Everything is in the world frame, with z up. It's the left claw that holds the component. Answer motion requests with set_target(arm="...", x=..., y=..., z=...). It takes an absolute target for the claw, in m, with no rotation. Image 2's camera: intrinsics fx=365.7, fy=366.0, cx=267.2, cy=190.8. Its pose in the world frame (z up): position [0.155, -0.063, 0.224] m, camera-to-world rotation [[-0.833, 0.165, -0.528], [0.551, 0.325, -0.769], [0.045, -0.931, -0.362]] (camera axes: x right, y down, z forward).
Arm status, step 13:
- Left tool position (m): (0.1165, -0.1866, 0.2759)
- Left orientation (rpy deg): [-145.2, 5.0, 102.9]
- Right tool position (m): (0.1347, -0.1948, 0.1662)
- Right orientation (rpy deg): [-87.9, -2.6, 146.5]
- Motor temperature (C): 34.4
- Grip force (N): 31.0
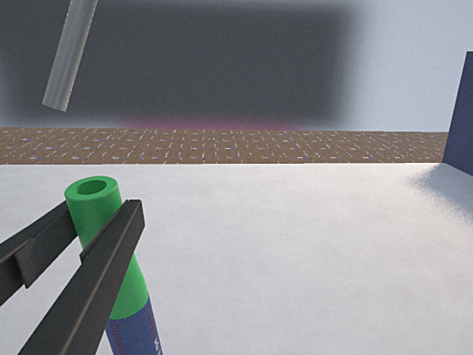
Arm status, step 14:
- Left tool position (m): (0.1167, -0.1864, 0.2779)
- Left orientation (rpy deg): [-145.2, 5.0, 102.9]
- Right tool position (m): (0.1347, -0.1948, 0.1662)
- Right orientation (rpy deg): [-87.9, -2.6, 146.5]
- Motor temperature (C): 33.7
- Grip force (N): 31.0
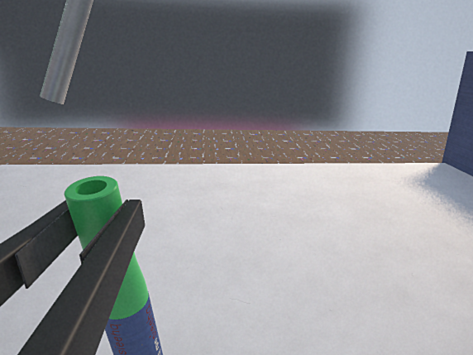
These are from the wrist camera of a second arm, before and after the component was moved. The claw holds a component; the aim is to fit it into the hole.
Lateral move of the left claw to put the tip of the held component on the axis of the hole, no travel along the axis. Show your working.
Now at (0.1167, -0.1864, 0.2779)
Move by (-0.0036, -0.0011, 0.0006)
x: 0.1167 - 0.0036 = 0.1131
y: -0.1864 - 0.0011 = -0.1875
z: 0.2779 + 0.0006 = 0.2785
=> set_target(arm="left", x=0.1131, y=-0.1875, z=0.2785)
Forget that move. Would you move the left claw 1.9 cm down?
set_target(arm="left", x=0.1167, y=-0.1864, z=0.2589)
